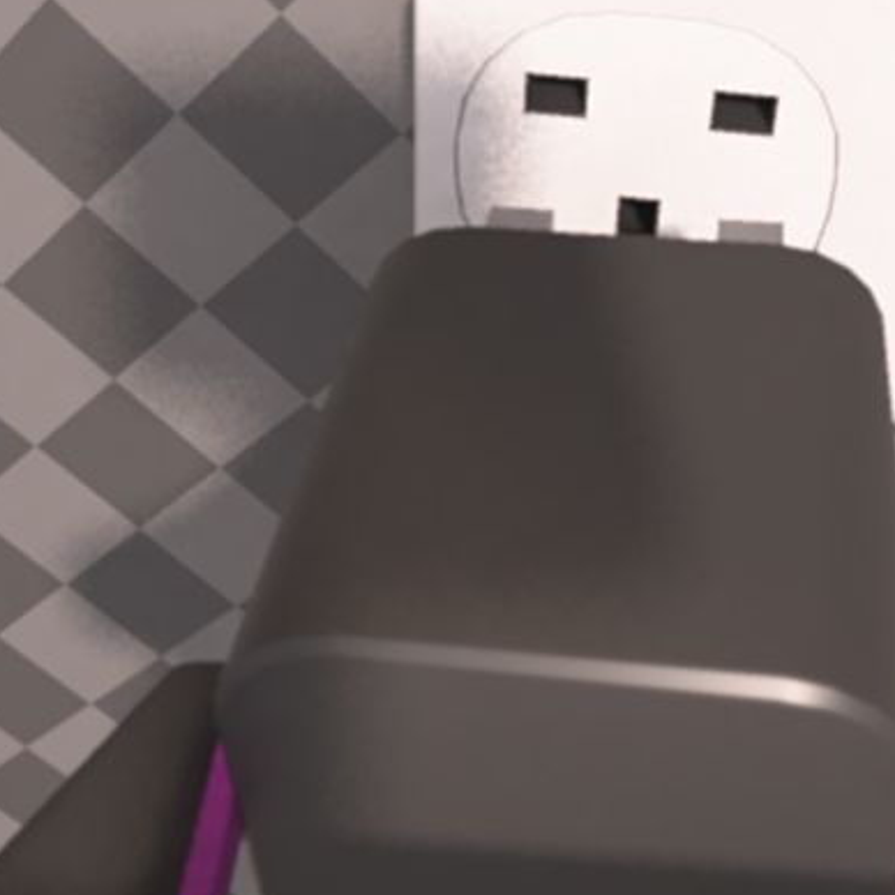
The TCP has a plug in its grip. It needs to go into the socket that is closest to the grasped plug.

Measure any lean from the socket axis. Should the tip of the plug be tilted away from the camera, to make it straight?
Yes
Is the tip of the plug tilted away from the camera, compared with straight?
No
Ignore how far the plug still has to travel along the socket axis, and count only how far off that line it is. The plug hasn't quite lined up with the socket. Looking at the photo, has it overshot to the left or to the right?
It has overshot to the right.
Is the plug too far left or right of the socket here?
right
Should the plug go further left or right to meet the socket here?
left
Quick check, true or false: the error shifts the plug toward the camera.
True
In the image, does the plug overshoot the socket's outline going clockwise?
No.
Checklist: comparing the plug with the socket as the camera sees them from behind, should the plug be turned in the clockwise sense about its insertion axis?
Yes
